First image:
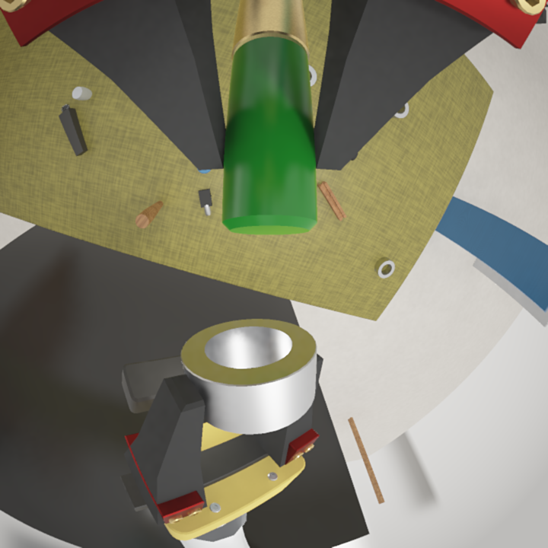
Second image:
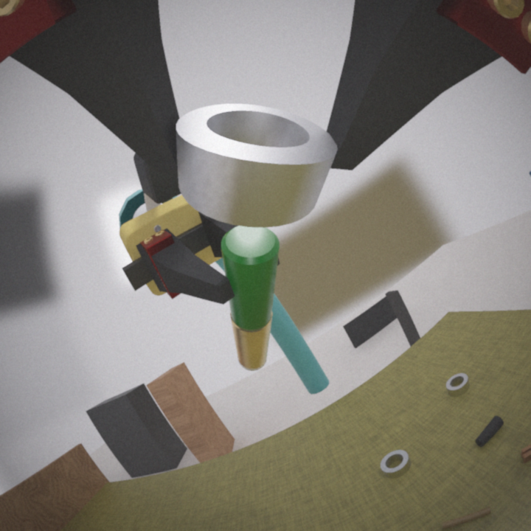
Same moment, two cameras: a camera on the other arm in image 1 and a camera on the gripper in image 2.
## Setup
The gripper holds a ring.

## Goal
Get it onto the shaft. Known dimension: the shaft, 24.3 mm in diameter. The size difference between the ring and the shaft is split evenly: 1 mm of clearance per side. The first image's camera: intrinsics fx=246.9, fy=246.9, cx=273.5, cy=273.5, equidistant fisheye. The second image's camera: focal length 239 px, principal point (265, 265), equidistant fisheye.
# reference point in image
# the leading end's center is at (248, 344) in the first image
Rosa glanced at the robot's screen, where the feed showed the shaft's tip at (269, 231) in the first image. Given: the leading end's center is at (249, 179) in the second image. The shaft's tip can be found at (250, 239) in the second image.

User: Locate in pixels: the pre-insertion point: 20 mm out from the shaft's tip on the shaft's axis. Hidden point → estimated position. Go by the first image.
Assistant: (269, 308)
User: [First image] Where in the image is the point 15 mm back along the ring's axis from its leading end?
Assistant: (252, 383)
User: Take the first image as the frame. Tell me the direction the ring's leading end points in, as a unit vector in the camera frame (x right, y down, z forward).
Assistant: [-0.04, -0.98, -0.21]
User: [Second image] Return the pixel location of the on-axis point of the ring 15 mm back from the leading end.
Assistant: (257, 132)
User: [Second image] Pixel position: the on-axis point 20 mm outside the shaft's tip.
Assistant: (250, 197)
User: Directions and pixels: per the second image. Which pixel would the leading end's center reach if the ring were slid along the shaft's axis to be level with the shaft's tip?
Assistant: (250, 256)
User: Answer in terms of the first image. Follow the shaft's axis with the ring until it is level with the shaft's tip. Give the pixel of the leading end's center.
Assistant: (246, 234)
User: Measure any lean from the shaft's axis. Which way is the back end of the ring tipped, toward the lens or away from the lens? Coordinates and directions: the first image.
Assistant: Away from the lens
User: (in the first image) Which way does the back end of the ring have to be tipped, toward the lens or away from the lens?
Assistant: Toward the lens
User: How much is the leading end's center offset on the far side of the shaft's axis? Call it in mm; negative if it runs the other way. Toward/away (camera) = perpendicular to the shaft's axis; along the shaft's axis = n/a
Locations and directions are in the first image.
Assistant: 7.6
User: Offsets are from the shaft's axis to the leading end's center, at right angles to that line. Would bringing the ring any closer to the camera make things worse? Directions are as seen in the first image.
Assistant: No
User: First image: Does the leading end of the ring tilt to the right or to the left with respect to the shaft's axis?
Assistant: left
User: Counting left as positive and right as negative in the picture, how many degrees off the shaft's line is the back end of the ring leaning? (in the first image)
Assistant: -3°
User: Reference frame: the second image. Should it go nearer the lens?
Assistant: No
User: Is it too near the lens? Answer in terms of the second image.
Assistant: Yes
